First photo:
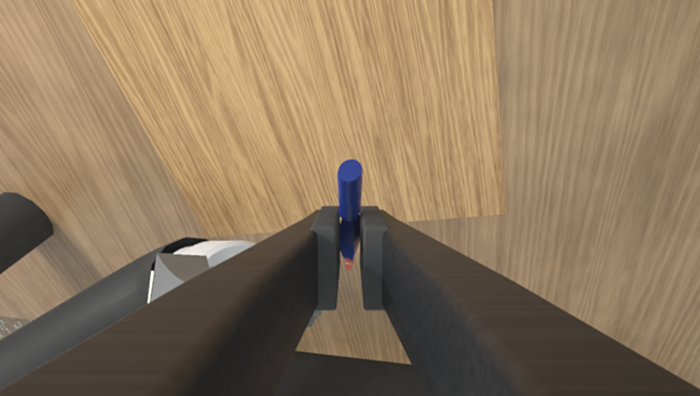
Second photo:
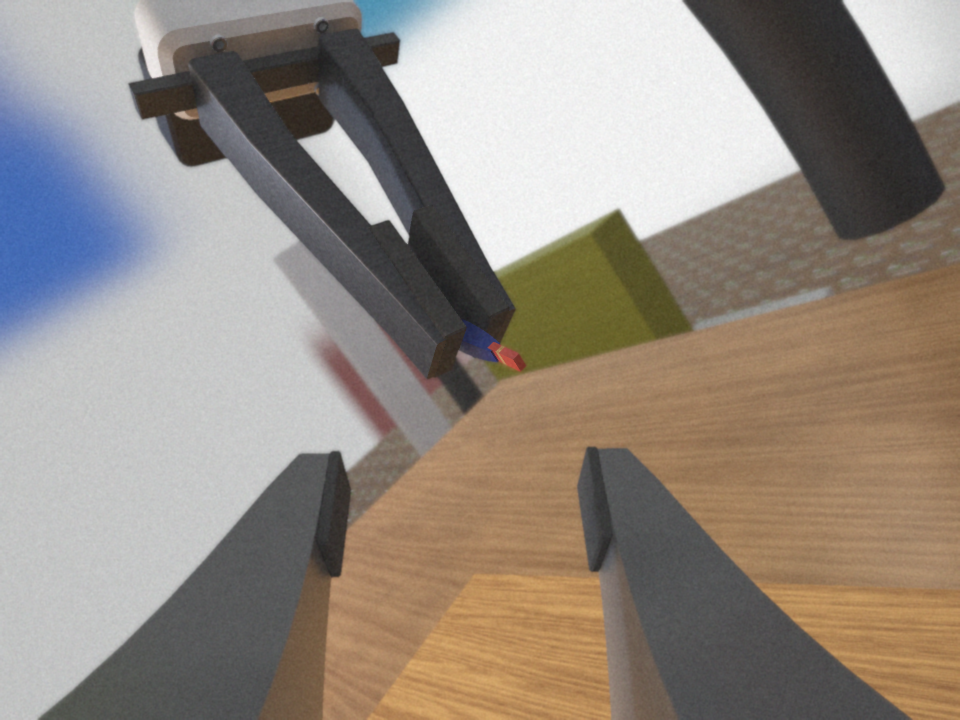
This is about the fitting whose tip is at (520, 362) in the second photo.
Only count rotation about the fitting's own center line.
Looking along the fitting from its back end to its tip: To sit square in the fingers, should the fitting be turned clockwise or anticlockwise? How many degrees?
21.0° anticlockwise

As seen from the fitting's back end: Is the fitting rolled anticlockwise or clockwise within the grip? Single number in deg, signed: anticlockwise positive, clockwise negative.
-21.0

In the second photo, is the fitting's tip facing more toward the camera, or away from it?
Toward

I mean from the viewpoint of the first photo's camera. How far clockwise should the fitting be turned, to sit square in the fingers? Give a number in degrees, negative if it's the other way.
-21.0
